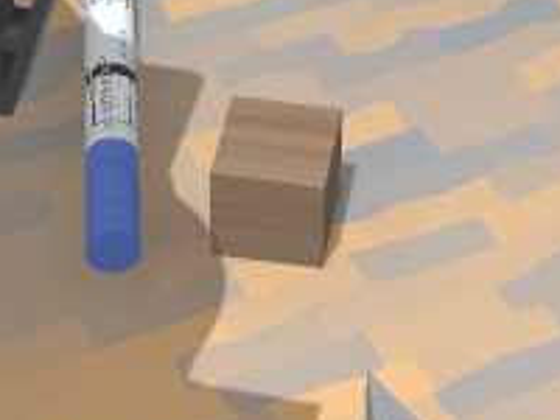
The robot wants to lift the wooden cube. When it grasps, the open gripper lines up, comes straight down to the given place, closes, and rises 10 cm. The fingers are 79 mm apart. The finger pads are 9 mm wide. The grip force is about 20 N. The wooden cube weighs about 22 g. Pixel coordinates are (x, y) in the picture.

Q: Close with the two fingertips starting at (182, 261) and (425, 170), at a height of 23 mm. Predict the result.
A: It slips out as the fingers close.
